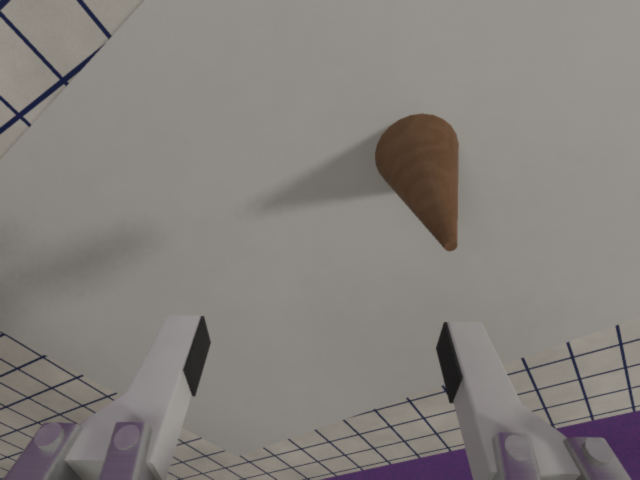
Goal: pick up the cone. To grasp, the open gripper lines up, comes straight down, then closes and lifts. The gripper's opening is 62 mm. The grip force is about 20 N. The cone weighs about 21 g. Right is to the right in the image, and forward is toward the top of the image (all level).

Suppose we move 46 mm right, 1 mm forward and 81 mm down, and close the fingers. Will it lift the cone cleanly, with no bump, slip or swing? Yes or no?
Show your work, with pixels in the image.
Open fingertips: [361, 177] and [507, 180]
Their height above the table: 33 mm
Way in: clear.
The fingers overlap it by 40 mm from their tips.
Width at the pads: 24 mm
Once gripped, the pads press on it about 15° from head-on.
Weight: about 21 g
Center of mass: [423, 174], 4 mm horizontally from the middle of where it's gripped
The pads can hold that.
Answer: Yes
